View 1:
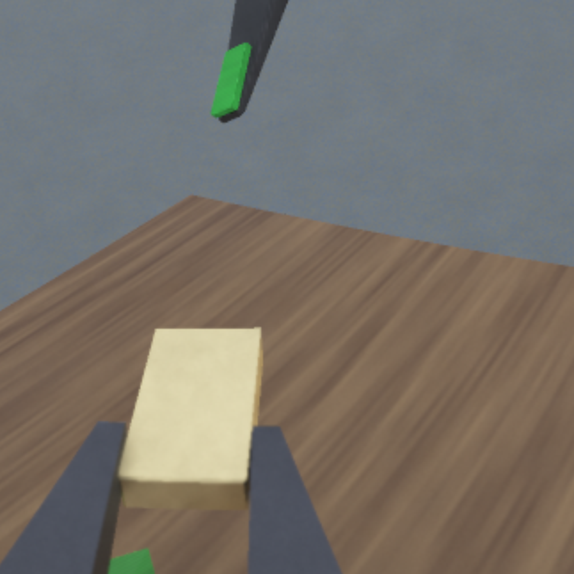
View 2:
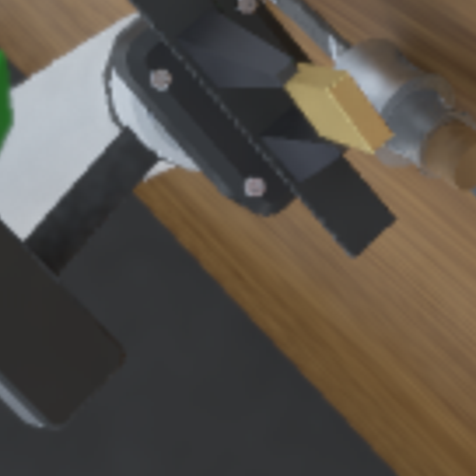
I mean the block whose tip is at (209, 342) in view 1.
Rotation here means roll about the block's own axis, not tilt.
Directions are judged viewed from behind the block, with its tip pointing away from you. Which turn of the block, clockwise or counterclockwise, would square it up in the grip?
clockwise
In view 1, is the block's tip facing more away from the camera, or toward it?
away
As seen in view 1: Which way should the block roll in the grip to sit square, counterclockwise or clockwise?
clockwise
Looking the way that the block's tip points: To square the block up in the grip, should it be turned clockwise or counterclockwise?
clockwise
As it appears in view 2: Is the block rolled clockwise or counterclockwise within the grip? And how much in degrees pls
clockwise, 3 degrees
